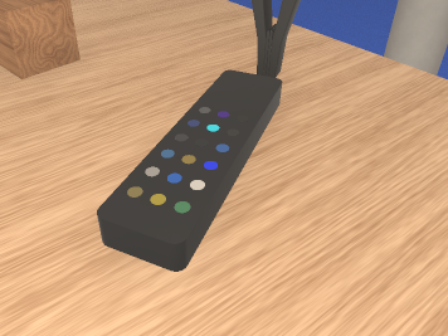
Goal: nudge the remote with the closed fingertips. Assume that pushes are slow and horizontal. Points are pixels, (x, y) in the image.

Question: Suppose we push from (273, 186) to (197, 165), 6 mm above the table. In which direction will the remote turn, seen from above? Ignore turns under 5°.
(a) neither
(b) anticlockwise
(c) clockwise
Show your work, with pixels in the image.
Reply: In the image, it goes mostly left.
The center of mass is at (210, 144).
The push's line passes below the center of mass.
Pushing left, below the center of mass, turns it clockwise.
Answer: c
